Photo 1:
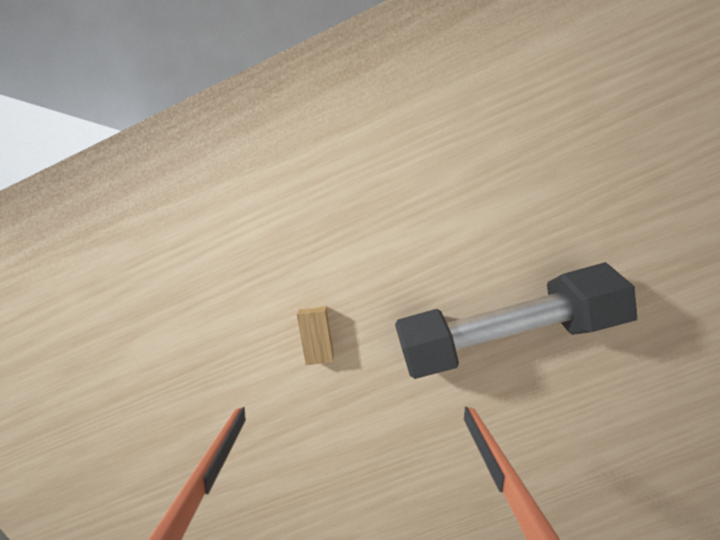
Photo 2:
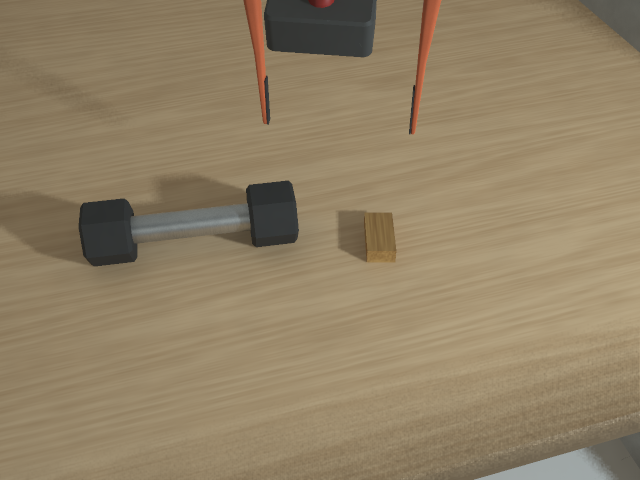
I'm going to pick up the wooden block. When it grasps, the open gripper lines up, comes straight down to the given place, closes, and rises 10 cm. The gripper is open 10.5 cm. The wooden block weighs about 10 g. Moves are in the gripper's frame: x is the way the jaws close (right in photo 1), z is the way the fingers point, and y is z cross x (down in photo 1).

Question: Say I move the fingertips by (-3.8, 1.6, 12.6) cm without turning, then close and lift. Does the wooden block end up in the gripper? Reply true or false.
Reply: true

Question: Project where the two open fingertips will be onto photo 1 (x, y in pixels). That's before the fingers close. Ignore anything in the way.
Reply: (254, 332) and (371, 332)

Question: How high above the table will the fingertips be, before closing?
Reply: 1.0 cm

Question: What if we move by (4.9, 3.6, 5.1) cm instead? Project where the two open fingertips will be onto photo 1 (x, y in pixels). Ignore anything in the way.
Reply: (350, 408) and (505, 407)

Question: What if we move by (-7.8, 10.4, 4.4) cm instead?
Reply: (166, 501) and (318, 500)

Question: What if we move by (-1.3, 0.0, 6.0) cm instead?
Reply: (257, 352) and (413, 352)

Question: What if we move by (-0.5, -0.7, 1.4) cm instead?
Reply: (245, 383) and (447, 382)

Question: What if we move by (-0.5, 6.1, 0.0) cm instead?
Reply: (244, 515) and (444, 514)

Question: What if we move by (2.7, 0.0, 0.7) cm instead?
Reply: (304, 403) and (511, 403)

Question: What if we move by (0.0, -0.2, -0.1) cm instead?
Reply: (244, 411) and (465, 410)

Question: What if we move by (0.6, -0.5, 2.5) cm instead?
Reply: (271, 374) and (459, 374)
